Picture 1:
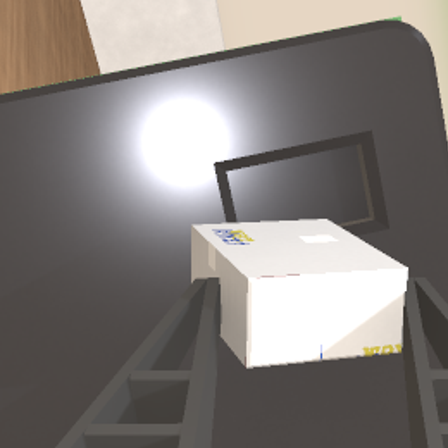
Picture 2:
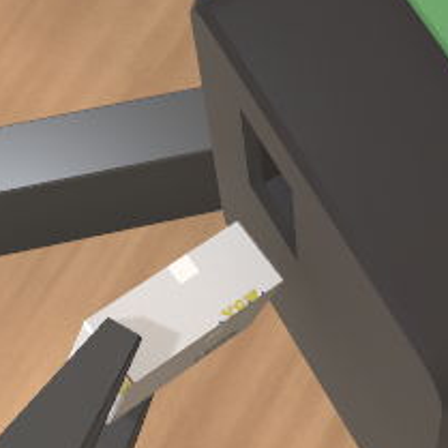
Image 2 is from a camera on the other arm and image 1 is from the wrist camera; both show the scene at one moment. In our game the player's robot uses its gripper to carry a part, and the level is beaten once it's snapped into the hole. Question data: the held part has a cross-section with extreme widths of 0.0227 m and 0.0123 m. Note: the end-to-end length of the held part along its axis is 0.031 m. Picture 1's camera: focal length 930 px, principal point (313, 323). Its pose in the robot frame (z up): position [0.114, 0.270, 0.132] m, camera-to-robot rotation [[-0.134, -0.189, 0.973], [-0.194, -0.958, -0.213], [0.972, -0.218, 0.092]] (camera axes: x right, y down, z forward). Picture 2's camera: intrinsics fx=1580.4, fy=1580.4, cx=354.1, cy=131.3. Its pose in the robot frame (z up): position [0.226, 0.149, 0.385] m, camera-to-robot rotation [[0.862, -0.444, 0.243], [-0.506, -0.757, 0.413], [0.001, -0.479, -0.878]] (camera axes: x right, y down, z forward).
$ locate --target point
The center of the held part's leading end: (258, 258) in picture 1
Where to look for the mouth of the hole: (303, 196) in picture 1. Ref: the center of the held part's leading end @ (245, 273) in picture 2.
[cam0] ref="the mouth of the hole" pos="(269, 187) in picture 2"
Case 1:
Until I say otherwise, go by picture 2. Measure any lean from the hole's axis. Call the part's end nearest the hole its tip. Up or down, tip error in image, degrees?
Up 5°

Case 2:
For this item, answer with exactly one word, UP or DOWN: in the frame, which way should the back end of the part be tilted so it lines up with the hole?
UP

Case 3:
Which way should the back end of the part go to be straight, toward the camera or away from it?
Away from the camera, by 15°.

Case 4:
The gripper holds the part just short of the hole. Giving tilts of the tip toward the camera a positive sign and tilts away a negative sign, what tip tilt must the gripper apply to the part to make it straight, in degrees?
+15°
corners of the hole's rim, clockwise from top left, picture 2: (245, 121), (286, 186), (291, 248), (254, 188)
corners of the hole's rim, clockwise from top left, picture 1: (226, 171), (363, 143), (377, 220), (243, 249)

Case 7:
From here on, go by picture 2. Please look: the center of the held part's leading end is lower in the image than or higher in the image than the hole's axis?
lower

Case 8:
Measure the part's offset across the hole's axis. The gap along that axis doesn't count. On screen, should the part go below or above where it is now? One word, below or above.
above
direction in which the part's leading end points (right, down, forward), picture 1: [-0.35, -0.32, 0.88]
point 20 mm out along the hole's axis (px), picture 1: (319, 203)
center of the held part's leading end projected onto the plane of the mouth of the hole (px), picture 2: (293, 248)
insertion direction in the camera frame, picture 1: [-0.13, -0.19, 0.97]
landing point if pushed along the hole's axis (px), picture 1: (254, 251)
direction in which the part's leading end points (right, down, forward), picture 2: [0.73, -0.48, 0.48]
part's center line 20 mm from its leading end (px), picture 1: (301, 294)

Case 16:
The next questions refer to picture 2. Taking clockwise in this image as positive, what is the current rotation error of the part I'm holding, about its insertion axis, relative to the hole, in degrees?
+12°

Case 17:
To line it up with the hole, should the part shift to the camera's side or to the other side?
the camera's side
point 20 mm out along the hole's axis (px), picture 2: (162, 242)

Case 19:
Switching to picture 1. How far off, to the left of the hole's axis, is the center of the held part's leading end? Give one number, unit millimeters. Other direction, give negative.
8

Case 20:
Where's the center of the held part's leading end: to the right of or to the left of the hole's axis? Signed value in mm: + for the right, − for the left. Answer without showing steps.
-8
